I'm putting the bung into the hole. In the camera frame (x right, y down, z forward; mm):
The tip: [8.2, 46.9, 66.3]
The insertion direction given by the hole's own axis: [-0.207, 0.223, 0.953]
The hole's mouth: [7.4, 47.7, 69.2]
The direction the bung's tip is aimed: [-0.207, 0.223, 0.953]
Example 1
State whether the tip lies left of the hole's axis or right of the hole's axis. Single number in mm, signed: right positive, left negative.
0.1

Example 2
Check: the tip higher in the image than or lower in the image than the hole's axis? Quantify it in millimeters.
higher, 0.1 mm

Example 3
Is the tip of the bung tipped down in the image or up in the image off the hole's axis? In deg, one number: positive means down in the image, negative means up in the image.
0
